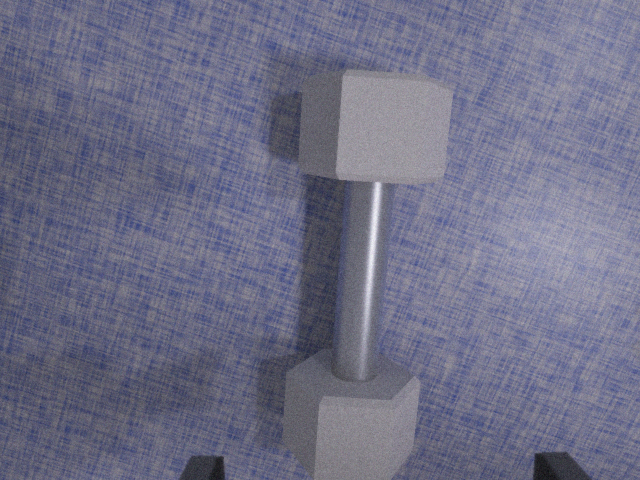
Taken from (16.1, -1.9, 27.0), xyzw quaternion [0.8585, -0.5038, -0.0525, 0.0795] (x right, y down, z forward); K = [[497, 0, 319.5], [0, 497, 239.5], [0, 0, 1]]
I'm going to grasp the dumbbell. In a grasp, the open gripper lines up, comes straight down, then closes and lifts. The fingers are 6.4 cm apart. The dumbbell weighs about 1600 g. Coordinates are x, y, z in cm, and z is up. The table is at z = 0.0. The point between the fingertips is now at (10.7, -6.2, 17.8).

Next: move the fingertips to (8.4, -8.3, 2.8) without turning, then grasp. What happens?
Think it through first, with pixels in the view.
Open fingertips: (299, 340) and (423, 339)
Their height above the table: 2.8 cm
Way in: clear.
The fingers overlap it by 1.5 cm from their tips.
Width at the pads: 2.4 cm
Once gripped, the pads press on it head-on.
Weight: about 1600 g
Center of mass: (361, 278), 3.3 cm horizontally from the middle of where it's gripped
That's more twist than the pads can resist.
Answer: It swings in the fingers, since they grip too far from its center of mass.
